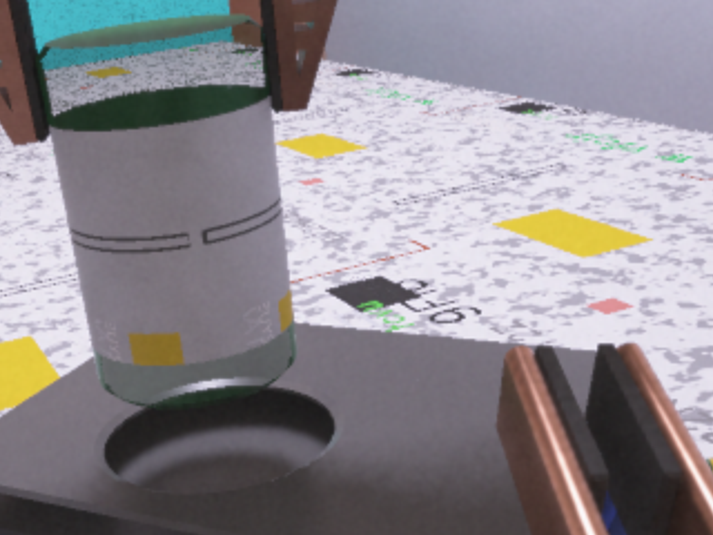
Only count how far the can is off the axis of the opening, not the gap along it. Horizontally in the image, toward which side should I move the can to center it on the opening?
The right.
